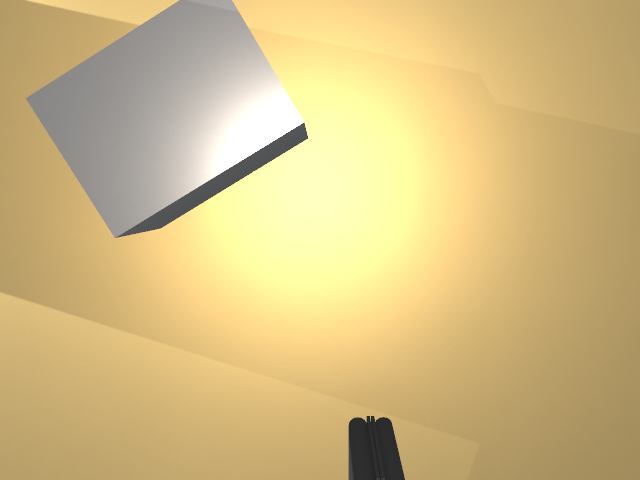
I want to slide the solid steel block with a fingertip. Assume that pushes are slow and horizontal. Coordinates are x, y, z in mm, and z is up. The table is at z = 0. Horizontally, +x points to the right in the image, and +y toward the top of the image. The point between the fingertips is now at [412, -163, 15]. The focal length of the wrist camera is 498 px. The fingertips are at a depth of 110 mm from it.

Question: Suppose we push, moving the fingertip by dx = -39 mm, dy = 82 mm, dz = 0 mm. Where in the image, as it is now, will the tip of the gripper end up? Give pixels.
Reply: [185, 67]

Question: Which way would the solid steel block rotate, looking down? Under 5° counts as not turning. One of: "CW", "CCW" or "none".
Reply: CCW

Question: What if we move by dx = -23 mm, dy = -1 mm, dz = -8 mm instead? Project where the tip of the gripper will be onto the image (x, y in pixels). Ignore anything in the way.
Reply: [270, 436]

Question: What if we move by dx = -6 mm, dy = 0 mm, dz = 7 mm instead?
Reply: [341, 466]
